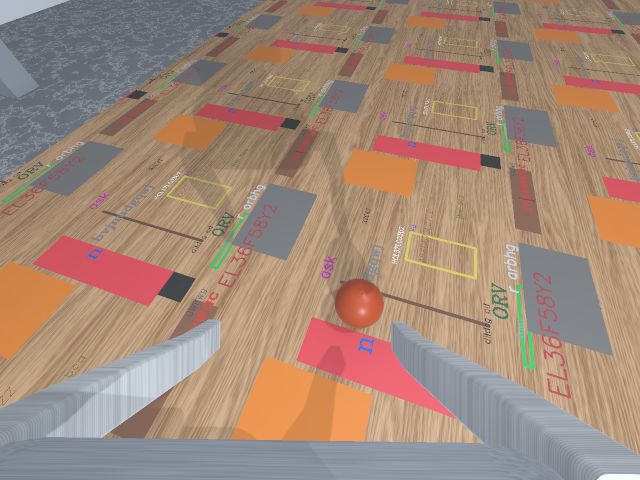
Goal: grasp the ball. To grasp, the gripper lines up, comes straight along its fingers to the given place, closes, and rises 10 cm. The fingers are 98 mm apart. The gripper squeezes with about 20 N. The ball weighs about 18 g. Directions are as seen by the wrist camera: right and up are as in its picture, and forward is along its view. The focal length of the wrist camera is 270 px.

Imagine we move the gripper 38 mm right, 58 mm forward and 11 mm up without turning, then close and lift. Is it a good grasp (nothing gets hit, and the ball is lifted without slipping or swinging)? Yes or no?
Yes
